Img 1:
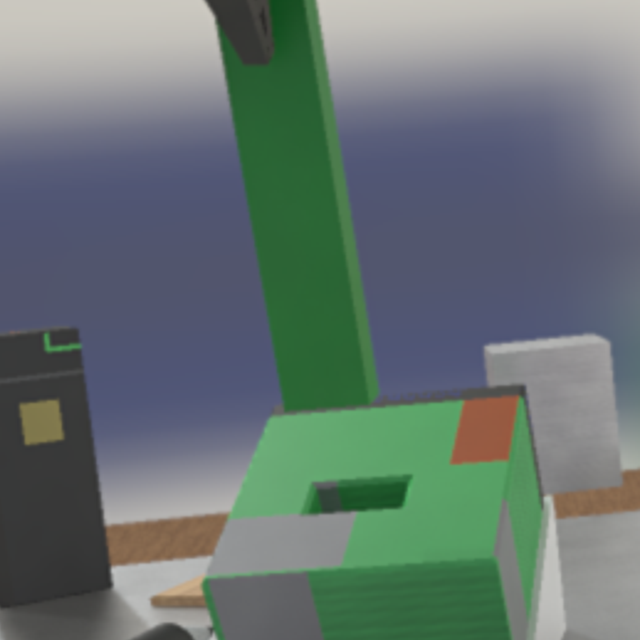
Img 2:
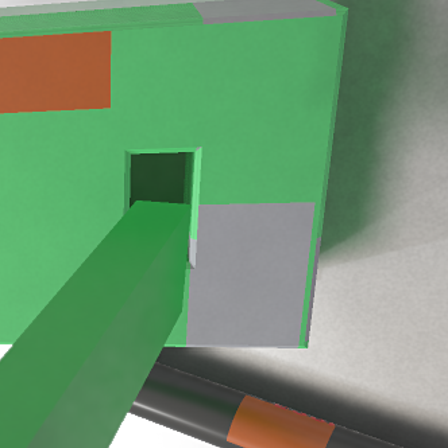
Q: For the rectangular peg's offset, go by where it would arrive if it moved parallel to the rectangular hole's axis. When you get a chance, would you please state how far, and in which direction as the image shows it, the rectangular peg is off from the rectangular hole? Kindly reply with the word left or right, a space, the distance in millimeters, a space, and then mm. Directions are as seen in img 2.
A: left 1 mm
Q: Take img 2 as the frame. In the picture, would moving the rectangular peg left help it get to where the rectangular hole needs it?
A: No
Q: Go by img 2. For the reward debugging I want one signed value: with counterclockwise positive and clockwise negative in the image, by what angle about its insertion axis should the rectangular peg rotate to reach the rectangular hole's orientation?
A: 2°
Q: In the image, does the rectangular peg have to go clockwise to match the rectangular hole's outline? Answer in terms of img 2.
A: No.
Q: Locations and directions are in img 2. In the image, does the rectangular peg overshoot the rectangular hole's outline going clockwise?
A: Yes.
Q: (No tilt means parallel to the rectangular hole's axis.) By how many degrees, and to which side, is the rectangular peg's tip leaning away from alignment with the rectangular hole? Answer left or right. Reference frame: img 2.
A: 14 degrees, right
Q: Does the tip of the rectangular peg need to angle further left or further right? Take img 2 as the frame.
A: Further left
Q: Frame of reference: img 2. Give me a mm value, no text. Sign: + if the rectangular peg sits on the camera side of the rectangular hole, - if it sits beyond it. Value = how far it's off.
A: -1
